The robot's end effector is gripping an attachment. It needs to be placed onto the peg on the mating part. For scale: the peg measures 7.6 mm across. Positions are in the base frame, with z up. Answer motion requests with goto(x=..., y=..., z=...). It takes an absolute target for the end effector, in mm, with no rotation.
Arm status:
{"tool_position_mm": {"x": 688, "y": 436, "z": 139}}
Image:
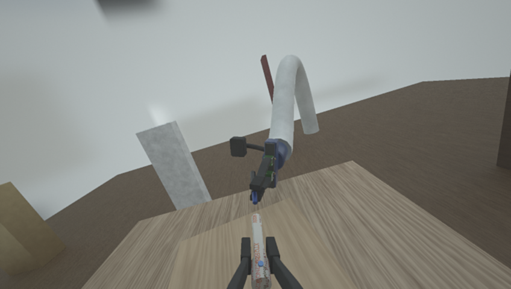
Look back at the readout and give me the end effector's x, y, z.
{"x": 688, "y": 436, "z": 139}
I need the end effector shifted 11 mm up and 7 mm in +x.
goto(x=695, y=436, z=150)
